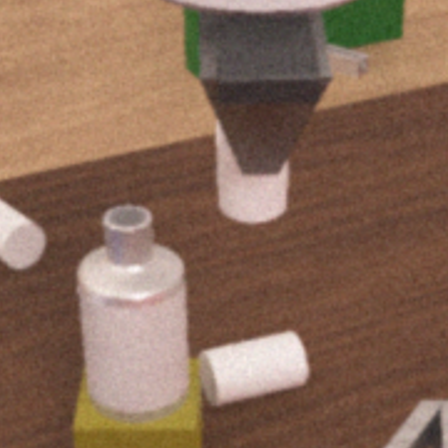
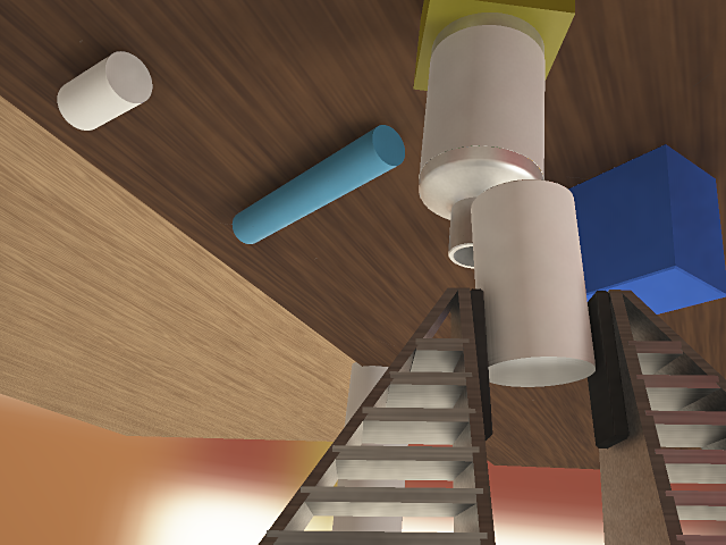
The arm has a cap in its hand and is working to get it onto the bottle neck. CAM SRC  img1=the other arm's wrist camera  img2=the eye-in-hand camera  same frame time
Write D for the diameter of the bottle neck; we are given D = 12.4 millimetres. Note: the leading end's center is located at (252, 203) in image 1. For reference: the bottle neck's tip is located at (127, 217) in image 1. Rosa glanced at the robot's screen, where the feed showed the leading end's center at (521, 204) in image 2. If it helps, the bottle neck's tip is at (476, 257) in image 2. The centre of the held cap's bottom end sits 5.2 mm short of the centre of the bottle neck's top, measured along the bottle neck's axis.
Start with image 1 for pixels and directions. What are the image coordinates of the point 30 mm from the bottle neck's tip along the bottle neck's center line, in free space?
(120, 110)
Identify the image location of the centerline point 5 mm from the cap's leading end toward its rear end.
(252, 187)
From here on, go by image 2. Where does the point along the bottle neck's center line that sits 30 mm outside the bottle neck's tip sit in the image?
(469, 390)
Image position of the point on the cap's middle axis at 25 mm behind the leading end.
(534, 342)
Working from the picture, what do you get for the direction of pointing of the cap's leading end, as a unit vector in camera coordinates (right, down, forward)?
[0.01, -0.92, 0.40]
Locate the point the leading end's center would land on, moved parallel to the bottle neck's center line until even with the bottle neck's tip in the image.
(522, 179)
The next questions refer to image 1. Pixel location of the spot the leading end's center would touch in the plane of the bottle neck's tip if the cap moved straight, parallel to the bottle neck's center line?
(252, 220)
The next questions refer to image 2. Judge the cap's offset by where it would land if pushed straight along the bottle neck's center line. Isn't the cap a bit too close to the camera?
Yes
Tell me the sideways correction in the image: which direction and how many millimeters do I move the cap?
Left, 8 mm
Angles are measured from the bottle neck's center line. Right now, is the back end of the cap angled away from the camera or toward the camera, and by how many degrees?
Away from the camera, 2 degrees
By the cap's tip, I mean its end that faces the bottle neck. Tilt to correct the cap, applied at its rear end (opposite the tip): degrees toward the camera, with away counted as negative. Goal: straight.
2°
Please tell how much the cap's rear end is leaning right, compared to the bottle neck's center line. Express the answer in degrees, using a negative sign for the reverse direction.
6
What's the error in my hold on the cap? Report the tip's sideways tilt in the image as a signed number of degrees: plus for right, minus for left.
-6°
